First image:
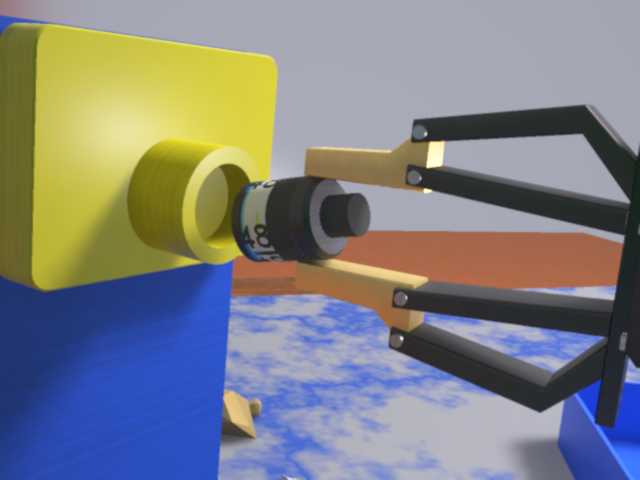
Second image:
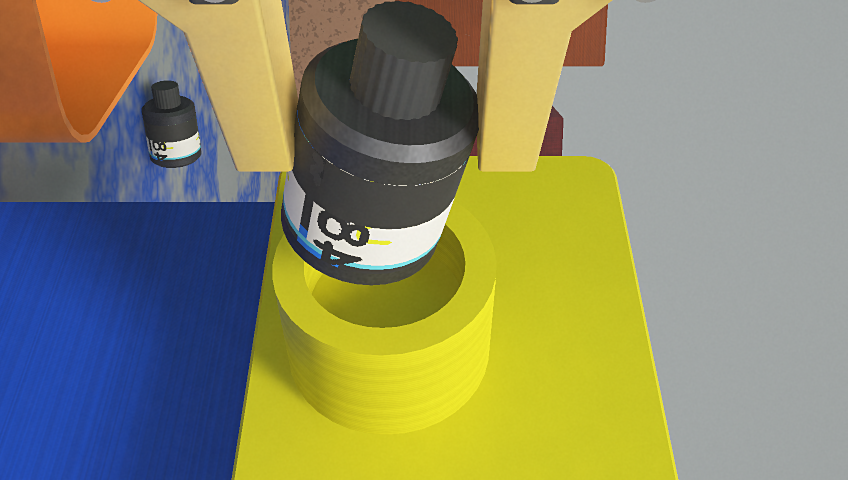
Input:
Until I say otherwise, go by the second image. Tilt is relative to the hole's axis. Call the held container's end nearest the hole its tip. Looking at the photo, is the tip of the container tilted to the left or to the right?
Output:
To the left.
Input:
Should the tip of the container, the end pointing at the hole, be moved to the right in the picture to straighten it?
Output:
Yes
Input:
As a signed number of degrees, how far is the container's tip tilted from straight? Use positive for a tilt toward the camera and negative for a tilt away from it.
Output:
-2°
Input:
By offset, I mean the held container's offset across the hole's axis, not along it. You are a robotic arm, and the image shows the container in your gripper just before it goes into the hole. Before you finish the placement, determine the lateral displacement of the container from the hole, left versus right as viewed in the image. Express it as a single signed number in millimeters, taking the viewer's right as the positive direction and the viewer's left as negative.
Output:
-4.7 mm
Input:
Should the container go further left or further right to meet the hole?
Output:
right
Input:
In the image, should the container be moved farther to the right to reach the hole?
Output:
Yes
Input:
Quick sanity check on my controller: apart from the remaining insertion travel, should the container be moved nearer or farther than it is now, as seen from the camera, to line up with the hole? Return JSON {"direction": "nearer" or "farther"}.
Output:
{"direction": "farther"}
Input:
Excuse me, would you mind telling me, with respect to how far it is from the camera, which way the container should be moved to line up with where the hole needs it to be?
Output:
Farther from the camera
